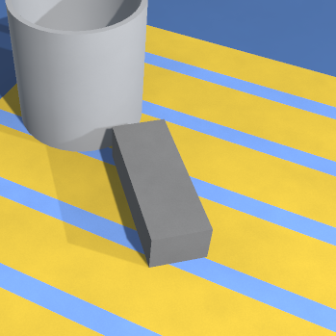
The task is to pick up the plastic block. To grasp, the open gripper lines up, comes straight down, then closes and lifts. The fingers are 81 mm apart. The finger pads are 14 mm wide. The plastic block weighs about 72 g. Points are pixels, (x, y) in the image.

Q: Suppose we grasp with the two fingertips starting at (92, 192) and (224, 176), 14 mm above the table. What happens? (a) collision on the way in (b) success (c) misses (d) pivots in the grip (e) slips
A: b
